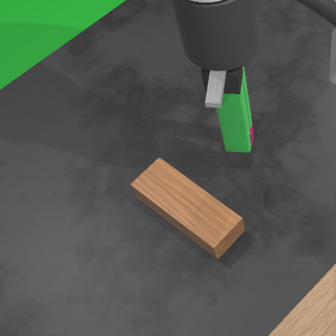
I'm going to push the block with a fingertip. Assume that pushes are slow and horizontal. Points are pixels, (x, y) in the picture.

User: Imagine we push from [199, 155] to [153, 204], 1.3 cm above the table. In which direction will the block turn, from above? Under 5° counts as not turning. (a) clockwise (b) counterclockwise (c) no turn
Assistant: b
